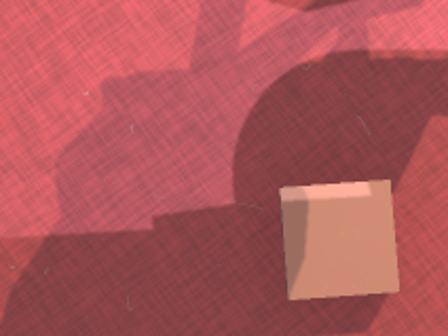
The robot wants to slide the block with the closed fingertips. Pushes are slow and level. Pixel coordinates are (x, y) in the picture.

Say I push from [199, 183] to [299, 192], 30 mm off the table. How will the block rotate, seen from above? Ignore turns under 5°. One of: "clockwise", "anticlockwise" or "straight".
clockwise
